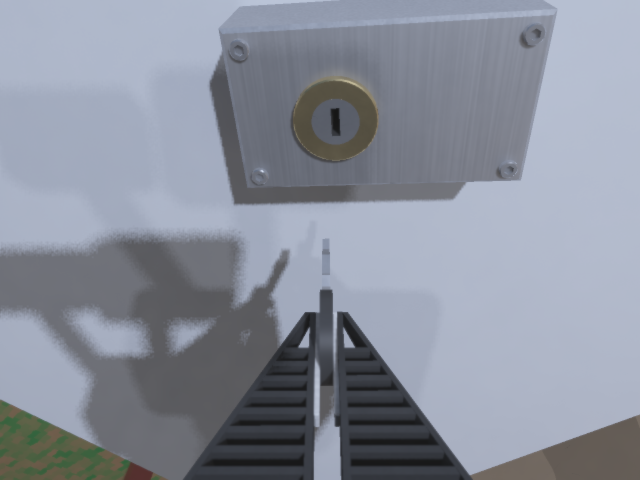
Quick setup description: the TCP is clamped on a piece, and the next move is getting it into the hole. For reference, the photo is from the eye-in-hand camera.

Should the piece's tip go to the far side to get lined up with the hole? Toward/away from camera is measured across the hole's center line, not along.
No

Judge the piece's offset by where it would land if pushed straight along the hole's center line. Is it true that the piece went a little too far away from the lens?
Yes

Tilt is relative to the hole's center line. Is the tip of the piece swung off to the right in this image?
No.

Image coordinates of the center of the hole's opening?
(335, 122)

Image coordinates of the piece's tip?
(325, 241)

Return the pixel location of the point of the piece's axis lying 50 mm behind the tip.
(326, 361)

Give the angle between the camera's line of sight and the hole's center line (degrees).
23 degrees

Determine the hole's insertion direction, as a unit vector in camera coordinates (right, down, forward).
[0.06, -0.60, 0.80]

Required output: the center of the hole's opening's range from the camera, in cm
14.8 cm

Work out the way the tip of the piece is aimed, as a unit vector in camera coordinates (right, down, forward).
[0.01, -0.60, 0.80]

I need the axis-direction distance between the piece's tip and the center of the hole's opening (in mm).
10 mm

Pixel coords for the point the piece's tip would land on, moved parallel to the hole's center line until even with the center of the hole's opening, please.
(327, 224)

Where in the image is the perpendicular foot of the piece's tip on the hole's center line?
(334, 136)
